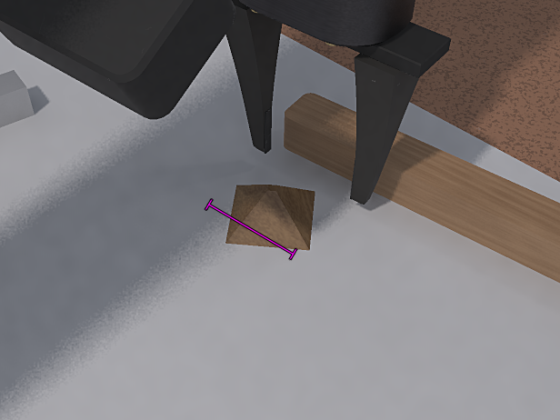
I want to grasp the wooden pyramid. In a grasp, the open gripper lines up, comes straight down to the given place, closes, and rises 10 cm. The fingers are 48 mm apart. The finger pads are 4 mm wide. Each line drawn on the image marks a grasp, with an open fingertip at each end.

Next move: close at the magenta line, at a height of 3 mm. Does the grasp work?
No
